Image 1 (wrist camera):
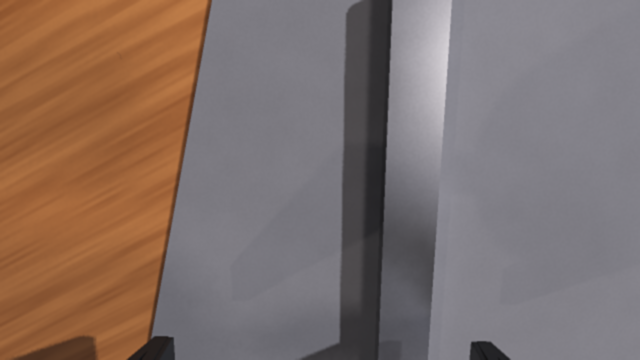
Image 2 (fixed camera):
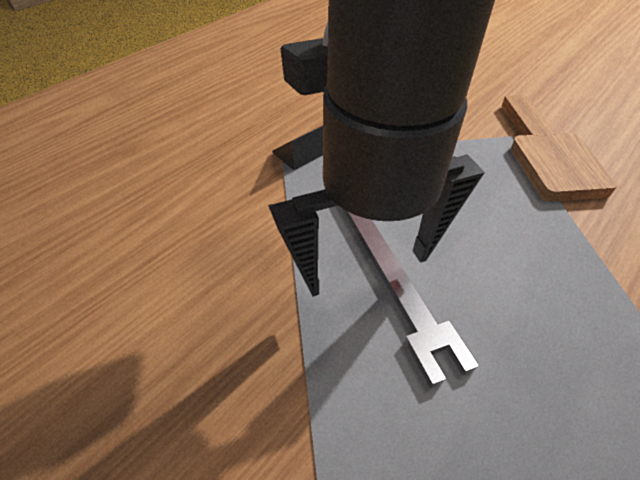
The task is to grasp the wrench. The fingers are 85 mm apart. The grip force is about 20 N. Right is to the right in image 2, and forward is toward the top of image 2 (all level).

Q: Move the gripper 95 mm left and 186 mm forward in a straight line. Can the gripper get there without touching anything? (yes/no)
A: no
